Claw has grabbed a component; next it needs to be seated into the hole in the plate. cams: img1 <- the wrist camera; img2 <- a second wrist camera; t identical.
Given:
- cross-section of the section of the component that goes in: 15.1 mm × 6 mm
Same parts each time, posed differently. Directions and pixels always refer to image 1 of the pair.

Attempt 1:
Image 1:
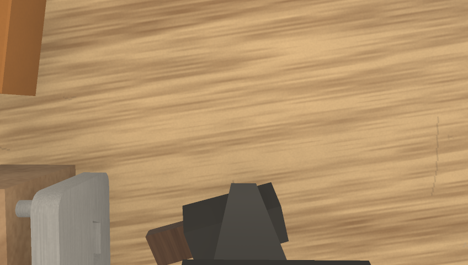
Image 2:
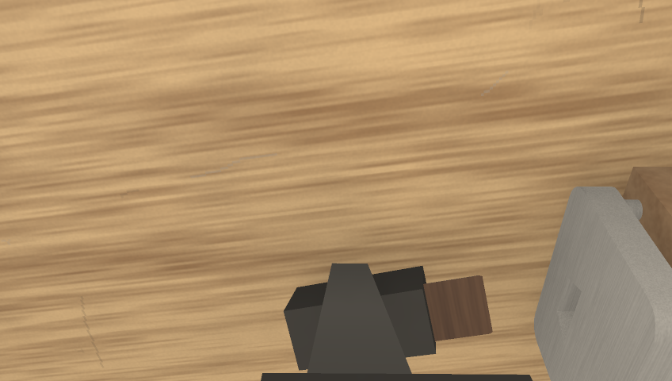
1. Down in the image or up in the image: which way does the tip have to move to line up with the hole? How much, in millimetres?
1.6 mm up

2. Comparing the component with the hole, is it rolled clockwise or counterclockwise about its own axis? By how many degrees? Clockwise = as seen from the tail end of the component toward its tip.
23° counterclockwise

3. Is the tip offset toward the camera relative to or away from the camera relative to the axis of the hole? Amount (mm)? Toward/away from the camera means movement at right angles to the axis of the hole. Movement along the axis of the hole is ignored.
0.9 mm away
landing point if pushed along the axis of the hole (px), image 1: (97, 246)
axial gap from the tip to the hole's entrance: 19.9 mm

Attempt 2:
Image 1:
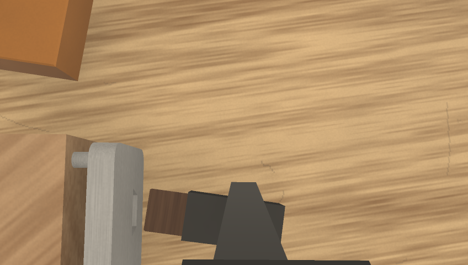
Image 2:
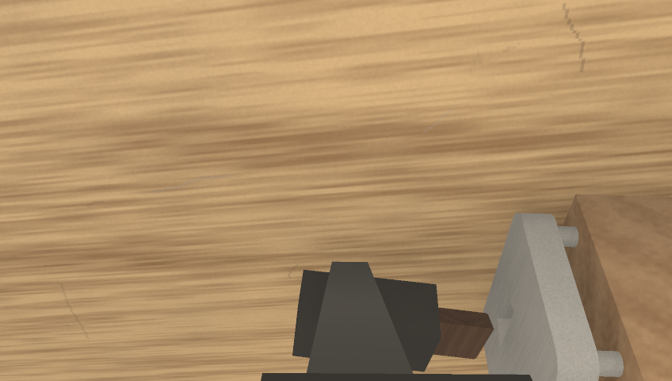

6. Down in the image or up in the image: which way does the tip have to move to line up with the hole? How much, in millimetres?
1.0 mm down

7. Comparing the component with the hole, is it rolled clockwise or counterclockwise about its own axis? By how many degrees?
0°

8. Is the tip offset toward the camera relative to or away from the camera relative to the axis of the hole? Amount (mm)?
4.3 mm toward
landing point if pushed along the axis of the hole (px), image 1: (132, 208)
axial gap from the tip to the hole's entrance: 5.7 mm

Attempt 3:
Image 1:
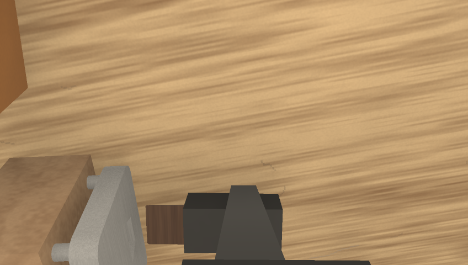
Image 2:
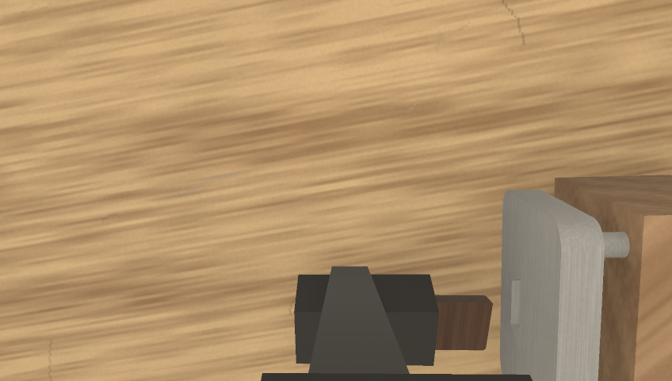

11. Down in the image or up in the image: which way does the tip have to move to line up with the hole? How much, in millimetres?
5.1 mm down

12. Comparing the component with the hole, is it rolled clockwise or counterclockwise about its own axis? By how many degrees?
17° clockwise
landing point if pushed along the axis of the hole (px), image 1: (130, 222)
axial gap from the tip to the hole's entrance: 6.3 mm

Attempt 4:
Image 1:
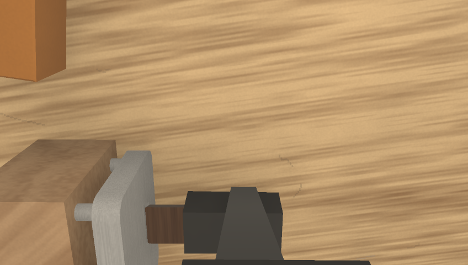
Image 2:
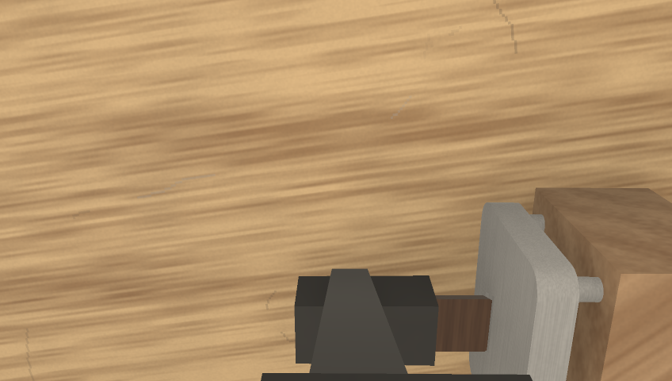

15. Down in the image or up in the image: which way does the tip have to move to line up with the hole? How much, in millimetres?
0.0 mm

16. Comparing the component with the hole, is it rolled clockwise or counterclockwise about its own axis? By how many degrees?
0°

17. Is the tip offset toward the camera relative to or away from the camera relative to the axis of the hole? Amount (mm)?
0.0 mm
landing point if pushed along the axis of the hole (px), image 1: (147, 221)
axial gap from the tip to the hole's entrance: 0.2 mm
